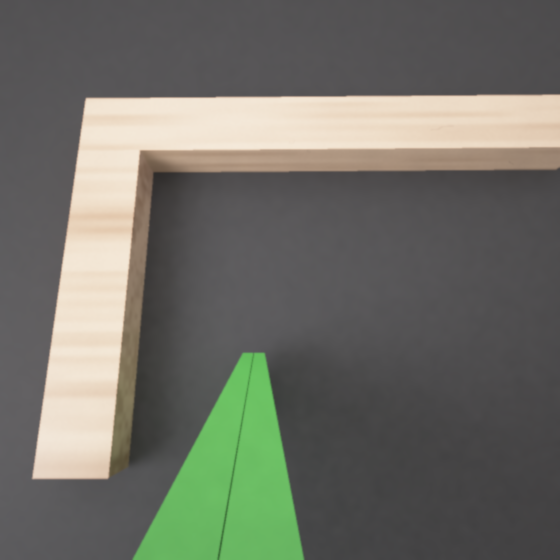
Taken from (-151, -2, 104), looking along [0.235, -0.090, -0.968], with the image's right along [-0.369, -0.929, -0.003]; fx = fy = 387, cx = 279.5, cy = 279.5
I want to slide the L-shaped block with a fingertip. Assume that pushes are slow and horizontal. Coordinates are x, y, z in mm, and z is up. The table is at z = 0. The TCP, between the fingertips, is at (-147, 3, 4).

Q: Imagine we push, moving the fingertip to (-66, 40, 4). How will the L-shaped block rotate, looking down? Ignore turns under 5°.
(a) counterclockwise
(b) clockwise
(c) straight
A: b

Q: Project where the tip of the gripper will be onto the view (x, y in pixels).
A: (38, 156)

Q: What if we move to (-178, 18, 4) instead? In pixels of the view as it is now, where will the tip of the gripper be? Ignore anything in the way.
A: (241, 524)

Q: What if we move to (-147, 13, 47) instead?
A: (168, 392)
